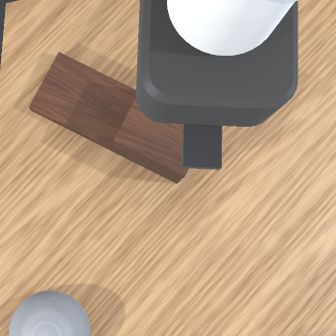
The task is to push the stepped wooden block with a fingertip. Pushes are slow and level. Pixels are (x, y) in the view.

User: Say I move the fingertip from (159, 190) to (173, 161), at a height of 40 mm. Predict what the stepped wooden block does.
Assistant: It slides, and turns counterclockwise by about 15° (seen from above).
